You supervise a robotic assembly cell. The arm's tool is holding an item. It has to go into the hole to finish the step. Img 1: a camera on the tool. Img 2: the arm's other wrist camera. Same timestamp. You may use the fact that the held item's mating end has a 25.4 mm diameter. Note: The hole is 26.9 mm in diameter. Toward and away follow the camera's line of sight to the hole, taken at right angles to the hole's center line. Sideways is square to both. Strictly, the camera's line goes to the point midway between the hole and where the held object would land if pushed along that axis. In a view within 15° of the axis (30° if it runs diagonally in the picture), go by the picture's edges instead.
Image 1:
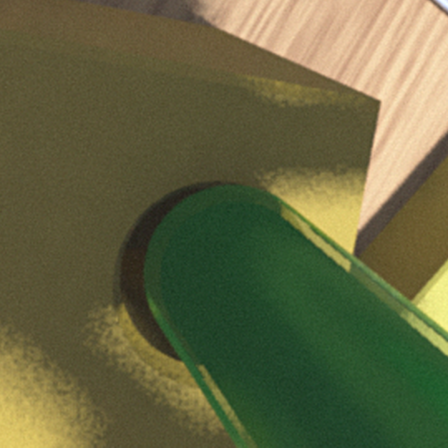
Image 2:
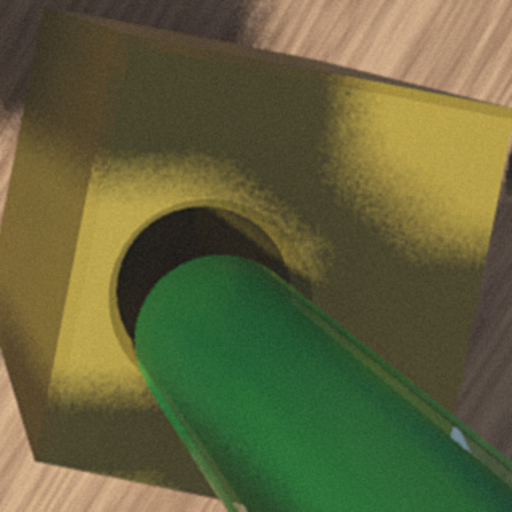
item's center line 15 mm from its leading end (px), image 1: (302, 352)

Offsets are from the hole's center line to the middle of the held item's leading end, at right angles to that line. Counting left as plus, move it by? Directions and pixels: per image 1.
2.9 mm

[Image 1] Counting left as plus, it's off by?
-2.9 mm

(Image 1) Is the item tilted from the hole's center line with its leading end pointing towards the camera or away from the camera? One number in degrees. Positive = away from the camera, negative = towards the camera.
1

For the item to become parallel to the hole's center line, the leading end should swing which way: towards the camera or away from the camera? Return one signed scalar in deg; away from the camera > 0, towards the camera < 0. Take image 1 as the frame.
-1
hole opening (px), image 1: (215, 285)

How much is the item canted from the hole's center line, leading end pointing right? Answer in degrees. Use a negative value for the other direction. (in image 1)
1

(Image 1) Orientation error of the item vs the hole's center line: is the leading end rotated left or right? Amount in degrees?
1° right
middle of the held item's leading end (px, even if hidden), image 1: (229, 269)
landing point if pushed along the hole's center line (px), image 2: (207, 325)
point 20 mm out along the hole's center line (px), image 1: (316, 402)
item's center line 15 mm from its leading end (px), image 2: (289, 416)
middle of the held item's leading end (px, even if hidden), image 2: (217, 337)
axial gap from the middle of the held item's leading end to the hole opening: 2.7 mm

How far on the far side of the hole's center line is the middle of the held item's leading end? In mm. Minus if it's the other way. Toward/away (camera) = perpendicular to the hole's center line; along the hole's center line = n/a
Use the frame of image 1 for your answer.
-2.8
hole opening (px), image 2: (210, 299)
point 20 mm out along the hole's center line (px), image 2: (303, 397)
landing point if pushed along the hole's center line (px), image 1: (218, 258)

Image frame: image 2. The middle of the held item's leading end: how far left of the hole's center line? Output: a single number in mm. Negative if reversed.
3.0

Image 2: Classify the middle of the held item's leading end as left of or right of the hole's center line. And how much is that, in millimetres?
3.0 mm left
